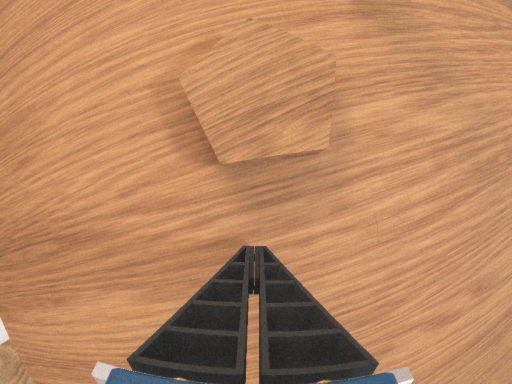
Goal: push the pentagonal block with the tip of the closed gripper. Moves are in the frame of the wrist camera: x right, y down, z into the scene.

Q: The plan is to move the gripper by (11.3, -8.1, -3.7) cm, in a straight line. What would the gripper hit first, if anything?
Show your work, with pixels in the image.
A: Path of the gripper's tip: (254, 253) to (471, 99)
Height above the table: 0.7 cm to 4.4 cm
Nothing is in the way.
Answer: Nothing

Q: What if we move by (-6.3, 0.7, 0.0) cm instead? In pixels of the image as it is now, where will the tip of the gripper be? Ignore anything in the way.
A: (143, 262)
